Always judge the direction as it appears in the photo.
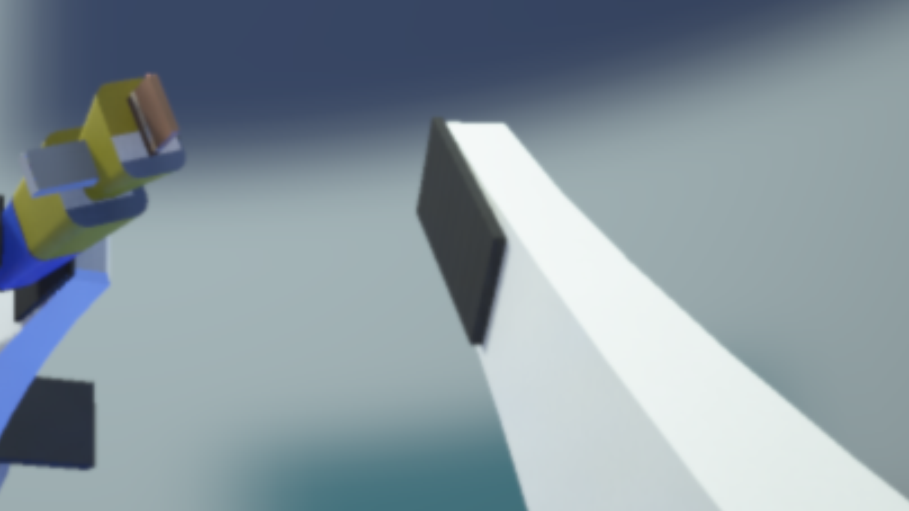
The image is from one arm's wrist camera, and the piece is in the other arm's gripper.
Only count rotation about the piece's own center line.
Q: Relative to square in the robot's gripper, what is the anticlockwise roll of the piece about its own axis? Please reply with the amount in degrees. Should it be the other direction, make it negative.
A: +20.7
